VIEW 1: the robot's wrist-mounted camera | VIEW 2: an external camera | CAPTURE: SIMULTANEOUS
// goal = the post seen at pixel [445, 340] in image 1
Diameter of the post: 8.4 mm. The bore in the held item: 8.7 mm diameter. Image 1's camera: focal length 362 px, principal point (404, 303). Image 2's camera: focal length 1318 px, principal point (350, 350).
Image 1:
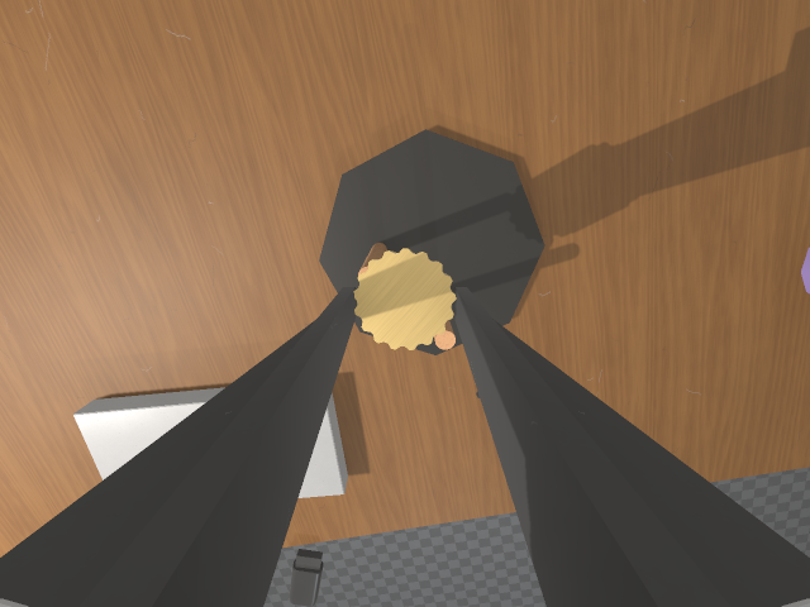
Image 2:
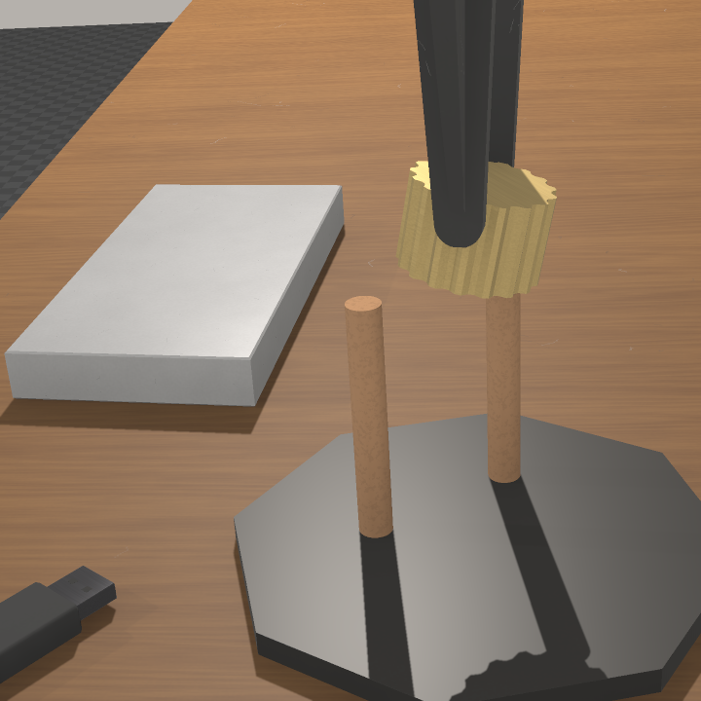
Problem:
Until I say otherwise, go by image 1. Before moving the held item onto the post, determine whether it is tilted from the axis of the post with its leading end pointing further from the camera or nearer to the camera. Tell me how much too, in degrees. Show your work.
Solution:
Leading end at (407, 293)
20 mm back along its center line: (404, 299)
If it were straight, that would be at (407, 311)
The difference has a component of 11.1 px nearer to the camera
At about 2.91 px/mm, that's 11.1 / 2.91 = 3.8 mm
Its tail end leans asin(3.8 / 20) = 11° that way, so its leading end points further from the camera
=> further, 11°
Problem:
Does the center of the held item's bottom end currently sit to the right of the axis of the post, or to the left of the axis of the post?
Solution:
left
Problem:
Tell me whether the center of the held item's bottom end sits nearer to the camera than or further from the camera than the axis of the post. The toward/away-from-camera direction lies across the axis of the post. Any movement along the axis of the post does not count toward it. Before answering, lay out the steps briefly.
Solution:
Image 1: leading end at (407, 293), post at (445, 340)
Image 2: leading end at (467, 267), post at (363, 303)
Let g be the gap along the axis, d the offset away from image 1's camera, and s the offset to the right in image 1
s ≈ -11.8 mm
In image 1 it looks -20.6 mm out along the axis: 0.42 g + 0.91 d + 0.09 s = -20.6
In image 2 it looks 6.7 mm out along the axis: 0.91 g + 0.05 d - 0.41 s = 6.7
Solving: g = 3.3 mm, d = -23.0 mm
=> nearer
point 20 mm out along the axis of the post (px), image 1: (451, 363)
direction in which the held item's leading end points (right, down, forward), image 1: [0.05, -0.13, 0.99]
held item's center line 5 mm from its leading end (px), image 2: (470, 247)
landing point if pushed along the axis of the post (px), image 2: (467, 281)
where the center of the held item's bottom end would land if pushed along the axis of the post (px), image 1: (407, 291)
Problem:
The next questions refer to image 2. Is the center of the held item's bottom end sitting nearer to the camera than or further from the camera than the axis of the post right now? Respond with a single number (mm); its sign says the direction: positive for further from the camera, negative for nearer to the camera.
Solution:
10.0
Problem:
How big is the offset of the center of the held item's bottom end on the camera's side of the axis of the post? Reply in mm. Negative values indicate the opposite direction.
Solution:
-10.0
